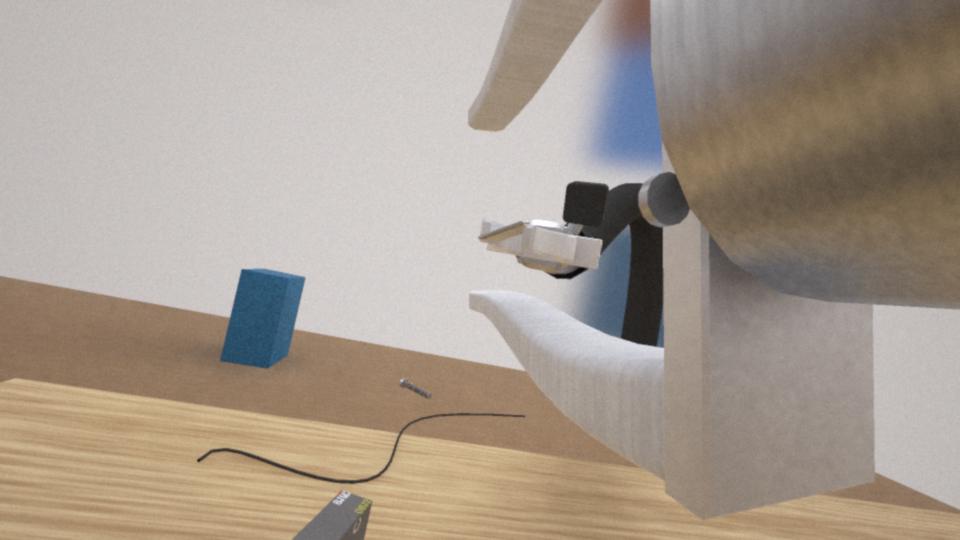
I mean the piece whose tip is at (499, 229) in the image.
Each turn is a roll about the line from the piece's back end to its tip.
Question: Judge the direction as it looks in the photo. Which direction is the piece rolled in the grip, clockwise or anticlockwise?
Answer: anticlockwise

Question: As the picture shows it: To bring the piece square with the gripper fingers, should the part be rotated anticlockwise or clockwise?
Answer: clockwise

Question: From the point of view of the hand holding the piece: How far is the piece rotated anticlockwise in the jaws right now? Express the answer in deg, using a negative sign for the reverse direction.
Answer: -29
